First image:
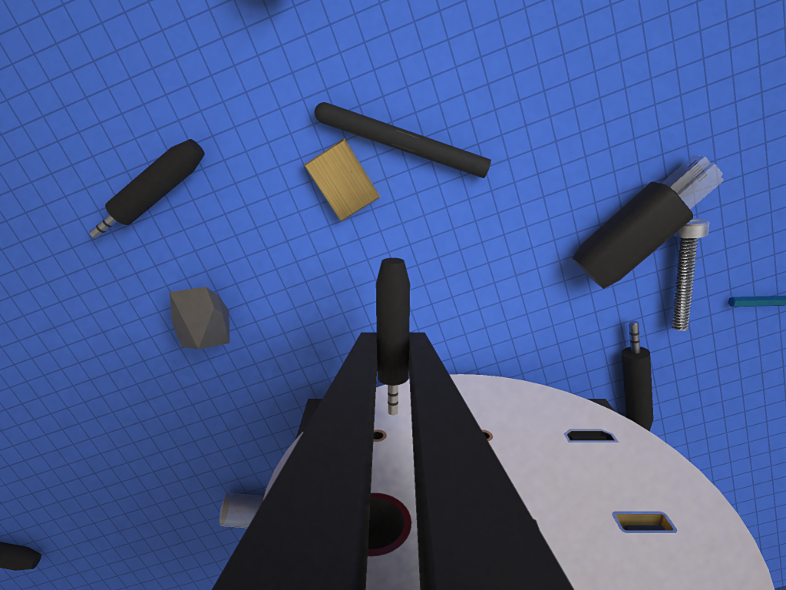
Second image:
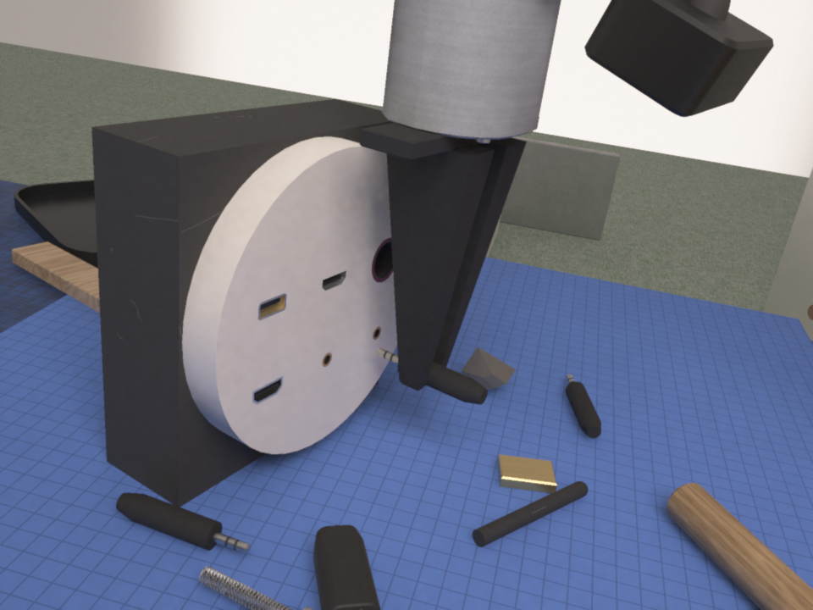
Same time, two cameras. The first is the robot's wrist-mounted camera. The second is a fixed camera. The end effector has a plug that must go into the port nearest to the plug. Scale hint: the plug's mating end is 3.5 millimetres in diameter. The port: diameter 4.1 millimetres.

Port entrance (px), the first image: [377, 435]
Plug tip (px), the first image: [392, 413]
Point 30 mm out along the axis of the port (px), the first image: [376, 354]
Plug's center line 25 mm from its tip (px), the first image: [392, 346]
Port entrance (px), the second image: [376, 333]
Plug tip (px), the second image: [378, 351]
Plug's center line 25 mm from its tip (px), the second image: [425, 371]
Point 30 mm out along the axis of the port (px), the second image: [433, 357]
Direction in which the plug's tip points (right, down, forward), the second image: [-0.82, -0.32, 0.46]
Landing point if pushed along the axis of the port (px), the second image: [368, 347]
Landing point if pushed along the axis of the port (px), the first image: [392, 426]
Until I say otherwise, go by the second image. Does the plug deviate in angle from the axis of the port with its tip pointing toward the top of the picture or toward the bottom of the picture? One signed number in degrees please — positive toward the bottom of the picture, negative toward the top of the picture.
0
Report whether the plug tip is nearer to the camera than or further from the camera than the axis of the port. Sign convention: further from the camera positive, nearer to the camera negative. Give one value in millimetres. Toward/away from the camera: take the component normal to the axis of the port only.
-1.8
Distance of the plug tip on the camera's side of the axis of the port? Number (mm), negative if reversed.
1.8
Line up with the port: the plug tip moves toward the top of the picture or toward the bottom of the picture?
Up
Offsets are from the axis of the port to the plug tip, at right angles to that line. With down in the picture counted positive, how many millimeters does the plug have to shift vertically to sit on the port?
-7.1 mm
